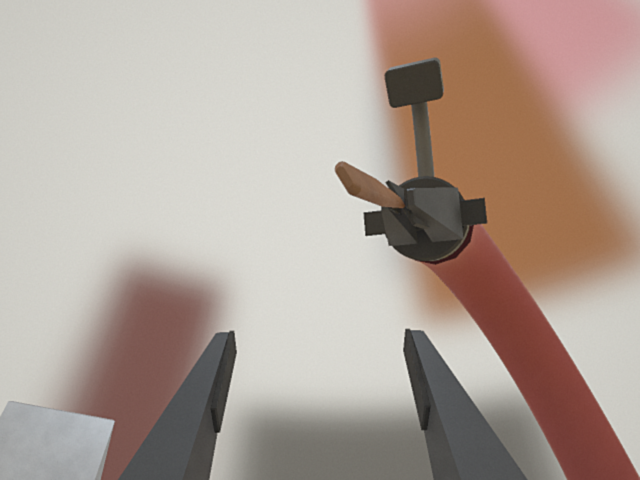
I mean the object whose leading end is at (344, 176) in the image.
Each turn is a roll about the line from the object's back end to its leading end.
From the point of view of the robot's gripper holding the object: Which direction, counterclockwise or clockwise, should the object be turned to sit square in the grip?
counterclockwise
